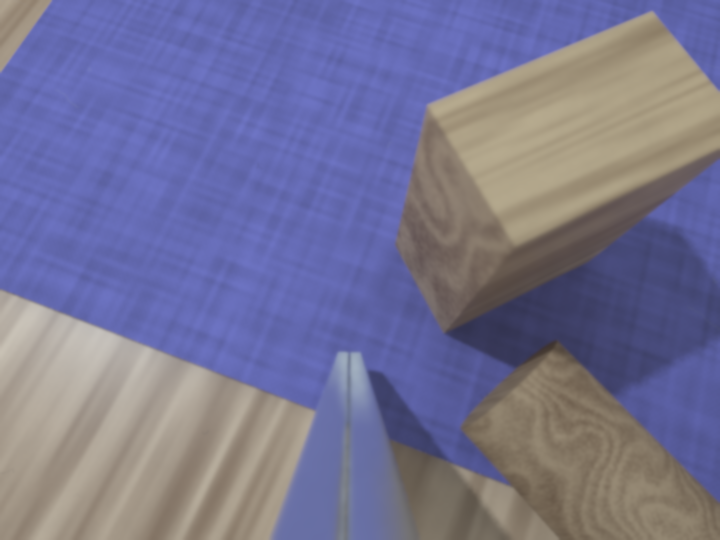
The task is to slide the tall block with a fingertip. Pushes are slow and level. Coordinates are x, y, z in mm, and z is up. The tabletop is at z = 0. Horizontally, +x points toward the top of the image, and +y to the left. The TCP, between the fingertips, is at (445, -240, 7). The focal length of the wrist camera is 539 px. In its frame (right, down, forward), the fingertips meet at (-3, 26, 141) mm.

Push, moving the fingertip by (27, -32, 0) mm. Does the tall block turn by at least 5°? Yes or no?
No

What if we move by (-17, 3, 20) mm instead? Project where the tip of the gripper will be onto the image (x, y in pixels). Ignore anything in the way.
(336, 438)

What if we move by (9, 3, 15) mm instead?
(336, 324)

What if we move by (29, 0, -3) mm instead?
(349, 269)
